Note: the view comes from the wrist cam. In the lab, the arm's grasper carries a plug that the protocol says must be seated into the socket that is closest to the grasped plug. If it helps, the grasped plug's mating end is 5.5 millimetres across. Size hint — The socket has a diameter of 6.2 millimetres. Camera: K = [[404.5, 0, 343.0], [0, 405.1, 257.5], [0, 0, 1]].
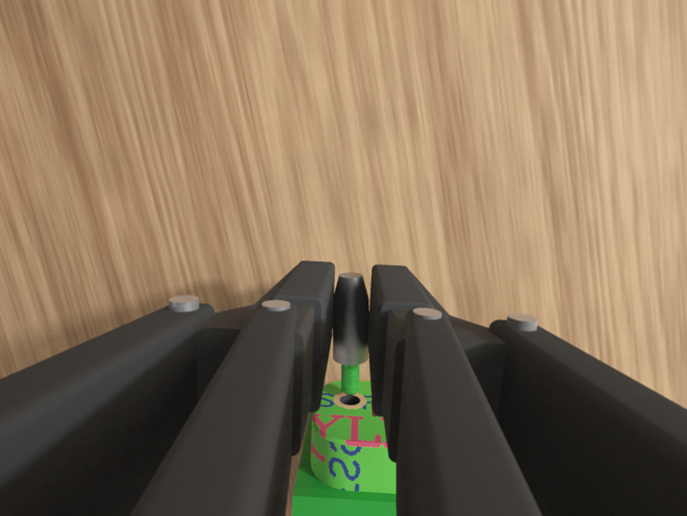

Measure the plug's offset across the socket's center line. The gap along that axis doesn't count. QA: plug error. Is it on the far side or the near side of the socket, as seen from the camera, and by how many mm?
Far side, 1.8 mm

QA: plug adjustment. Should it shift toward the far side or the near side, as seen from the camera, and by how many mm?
Near side, 1.8 mm

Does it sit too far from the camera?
Yes.

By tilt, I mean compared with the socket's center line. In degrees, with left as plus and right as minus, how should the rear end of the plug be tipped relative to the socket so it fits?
-2°

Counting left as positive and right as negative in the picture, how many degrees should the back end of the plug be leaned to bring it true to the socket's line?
-2°

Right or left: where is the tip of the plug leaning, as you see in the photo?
right

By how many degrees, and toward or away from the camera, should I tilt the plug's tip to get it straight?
2 degrees, toward the camera.

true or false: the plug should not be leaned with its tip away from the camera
true
